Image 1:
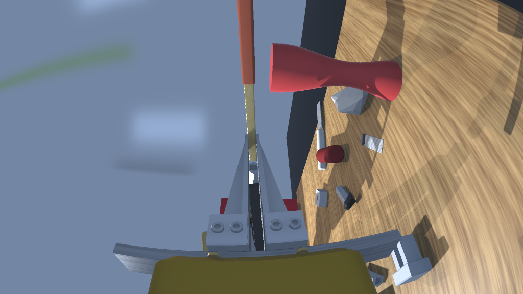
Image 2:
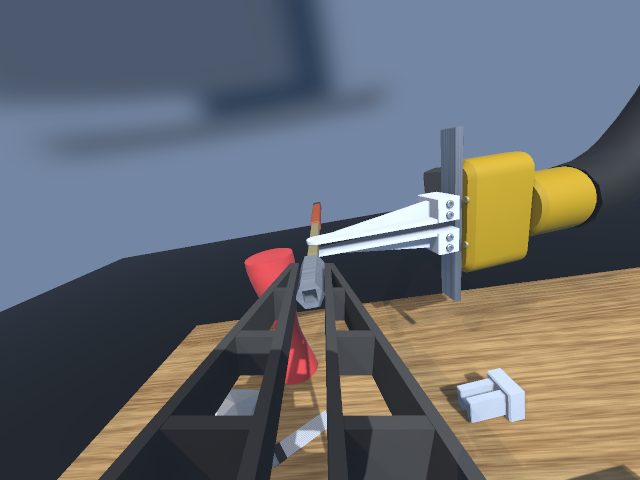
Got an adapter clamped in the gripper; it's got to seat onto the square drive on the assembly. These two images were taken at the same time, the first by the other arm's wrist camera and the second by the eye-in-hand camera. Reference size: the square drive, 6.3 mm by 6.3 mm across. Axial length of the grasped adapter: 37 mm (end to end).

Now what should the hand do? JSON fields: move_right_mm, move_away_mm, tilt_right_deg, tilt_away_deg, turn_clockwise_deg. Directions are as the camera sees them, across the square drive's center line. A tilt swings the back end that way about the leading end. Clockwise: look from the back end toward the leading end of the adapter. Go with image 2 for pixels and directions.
{"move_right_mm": -0.1, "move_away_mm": 0.1, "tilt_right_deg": 0, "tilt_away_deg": 0, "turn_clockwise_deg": 0}

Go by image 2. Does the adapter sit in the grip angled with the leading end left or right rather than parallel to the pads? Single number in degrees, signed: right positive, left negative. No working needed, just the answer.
0

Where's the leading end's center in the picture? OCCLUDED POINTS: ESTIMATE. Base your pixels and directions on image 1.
[253, 167]

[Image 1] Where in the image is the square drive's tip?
[253, 158]

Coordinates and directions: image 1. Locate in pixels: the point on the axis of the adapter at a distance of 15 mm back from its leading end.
[254, 177]

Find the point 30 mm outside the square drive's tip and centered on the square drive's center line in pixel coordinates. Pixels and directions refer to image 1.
[254, 179]

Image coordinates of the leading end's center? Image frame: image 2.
[312, 264]

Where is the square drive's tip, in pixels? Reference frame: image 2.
[313, 257]

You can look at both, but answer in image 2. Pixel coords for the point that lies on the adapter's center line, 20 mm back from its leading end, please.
[311, 279]

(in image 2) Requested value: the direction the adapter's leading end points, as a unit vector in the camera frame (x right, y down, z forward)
[0.00, -0.31, 0.95]

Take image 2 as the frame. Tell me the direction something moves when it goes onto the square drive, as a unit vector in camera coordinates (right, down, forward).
[0.00, -0.31, 0.95]

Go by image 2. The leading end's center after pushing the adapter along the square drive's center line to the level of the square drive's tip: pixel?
[313, 257]

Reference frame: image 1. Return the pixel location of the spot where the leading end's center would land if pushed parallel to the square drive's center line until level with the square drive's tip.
[253, 158]
